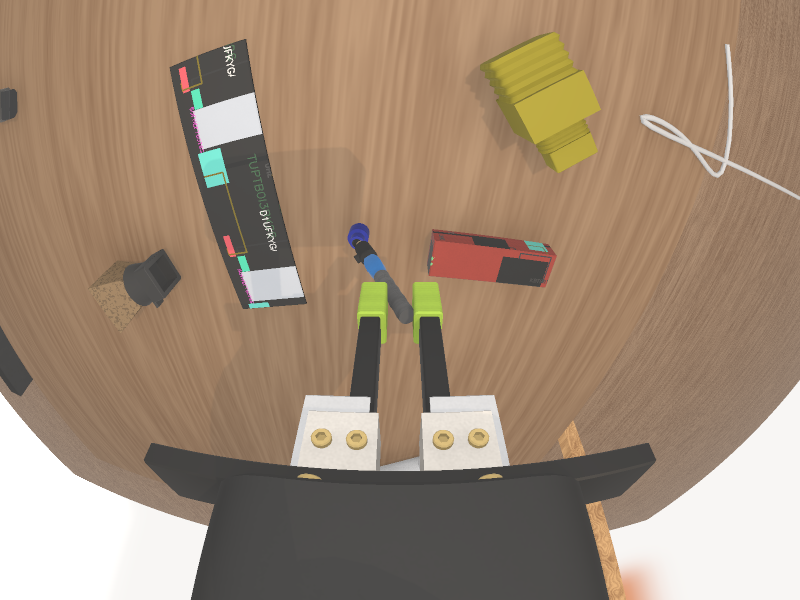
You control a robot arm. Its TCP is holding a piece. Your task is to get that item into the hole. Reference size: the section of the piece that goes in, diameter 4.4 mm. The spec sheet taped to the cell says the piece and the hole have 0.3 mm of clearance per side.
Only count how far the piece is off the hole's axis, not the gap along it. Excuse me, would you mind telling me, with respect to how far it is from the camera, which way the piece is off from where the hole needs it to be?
Too near the camera

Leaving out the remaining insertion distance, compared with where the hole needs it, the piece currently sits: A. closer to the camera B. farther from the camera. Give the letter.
A

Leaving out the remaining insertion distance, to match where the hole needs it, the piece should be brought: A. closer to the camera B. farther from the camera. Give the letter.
B

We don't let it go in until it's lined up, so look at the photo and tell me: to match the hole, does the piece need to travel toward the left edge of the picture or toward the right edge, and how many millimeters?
Toward the left edge, 2.0 mm

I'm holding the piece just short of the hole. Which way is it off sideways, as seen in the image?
Right.

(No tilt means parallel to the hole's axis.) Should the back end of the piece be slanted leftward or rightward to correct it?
It should be slanted leftward.

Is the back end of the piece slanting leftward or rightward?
It slants rightward.

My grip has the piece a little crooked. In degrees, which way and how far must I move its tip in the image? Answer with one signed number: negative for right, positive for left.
-18°

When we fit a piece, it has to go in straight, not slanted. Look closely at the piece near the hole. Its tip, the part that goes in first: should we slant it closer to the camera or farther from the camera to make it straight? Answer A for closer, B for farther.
A

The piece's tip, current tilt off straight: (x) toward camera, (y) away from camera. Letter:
y

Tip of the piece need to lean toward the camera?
Yes
